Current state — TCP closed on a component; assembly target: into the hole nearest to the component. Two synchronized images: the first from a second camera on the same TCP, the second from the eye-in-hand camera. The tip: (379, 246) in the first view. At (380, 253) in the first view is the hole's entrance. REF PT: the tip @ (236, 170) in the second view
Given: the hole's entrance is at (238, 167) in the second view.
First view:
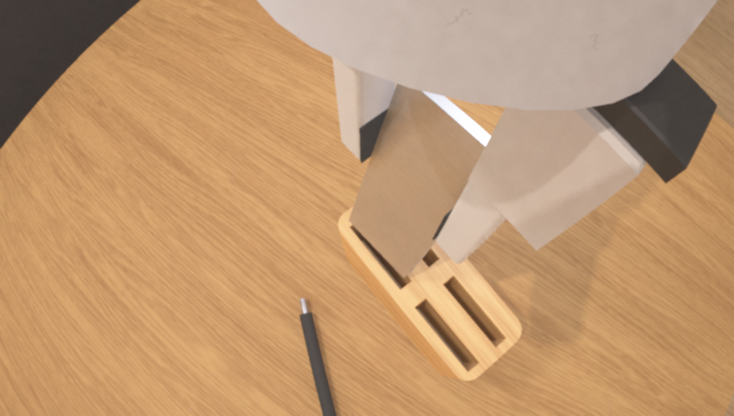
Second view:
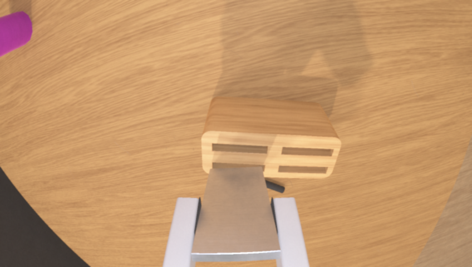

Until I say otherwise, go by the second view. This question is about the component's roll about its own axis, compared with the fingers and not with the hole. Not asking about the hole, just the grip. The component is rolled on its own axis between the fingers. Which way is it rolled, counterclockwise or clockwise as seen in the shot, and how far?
Counterclockwise, 3°

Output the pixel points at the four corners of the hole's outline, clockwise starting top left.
(212, 162), (265, 165), (264, 171), (212, 169)

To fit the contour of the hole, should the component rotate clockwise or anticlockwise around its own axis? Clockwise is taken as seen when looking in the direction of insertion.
clockwise

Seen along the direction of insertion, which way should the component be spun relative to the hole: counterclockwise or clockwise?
It should be spun clockwise.

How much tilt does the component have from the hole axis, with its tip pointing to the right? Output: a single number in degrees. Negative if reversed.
-1

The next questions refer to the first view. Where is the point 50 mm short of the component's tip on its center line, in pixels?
(408, 193)

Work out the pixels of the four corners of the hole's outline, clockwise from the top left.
(349, 226), (360, 218), (411, 281), (400, 289)

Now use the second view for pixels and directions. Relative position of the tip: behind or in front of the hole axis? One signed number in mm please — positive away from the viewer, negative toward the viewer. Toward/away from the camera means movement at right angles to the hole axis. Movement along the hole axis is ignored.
-1

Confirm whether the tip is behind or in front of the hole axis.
in front

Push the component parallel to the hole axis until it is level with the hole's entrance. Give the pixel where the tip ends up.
(236, 166)

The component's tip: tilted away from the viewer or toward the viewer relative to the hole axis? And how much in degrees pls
away, 17°

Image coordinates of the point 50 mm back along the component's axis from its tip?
(236, 203)

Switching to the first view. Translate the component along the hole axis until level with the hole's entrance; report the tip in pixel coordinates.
(379, 249)

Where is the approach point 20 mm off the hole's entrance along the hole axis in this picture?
(380, 242)

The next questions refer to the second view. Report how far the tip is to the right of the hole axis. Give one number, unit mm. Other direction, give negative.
-2

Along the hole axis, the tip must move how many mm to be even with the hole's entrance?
6 mm
